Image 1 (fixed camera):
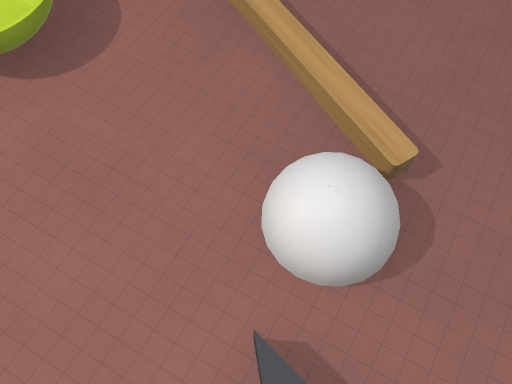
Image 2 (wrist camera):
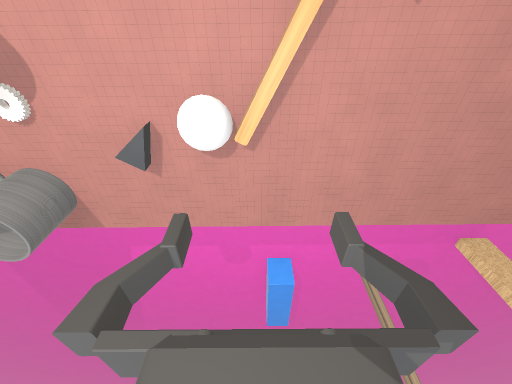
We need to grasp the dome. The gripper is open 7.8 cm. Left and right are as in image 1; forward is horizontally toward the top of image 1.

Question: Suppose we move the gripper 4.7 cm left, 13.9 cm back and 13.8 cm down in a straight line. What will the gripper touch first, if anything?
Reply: Nothing
